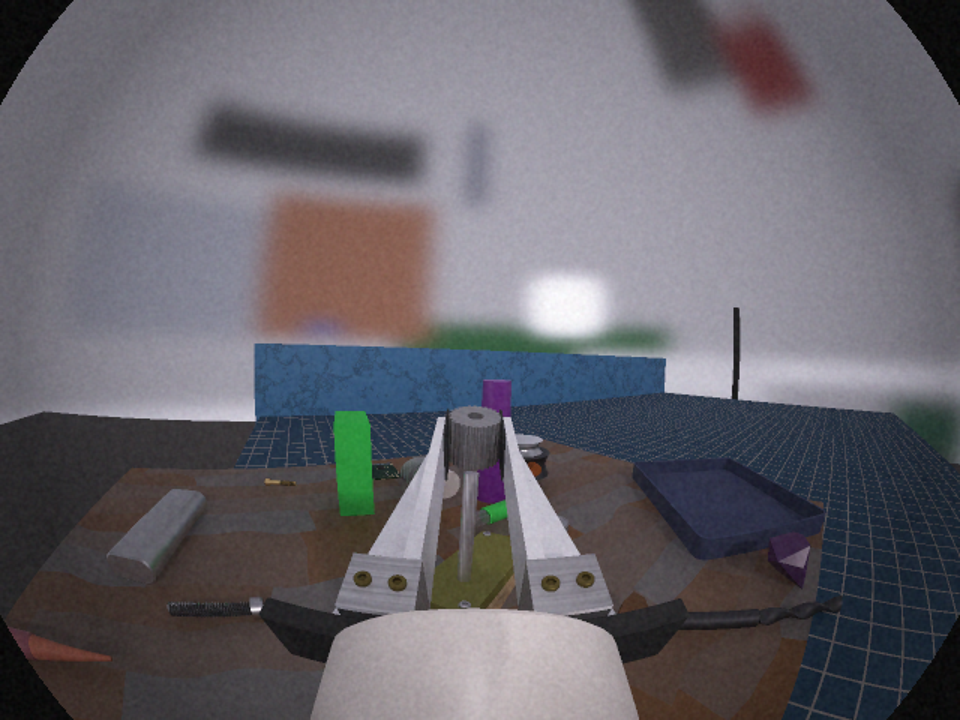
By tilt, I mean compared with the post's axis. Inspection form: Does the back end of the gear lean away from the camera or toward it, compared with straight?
The back end leans 18.9° toward the camera.
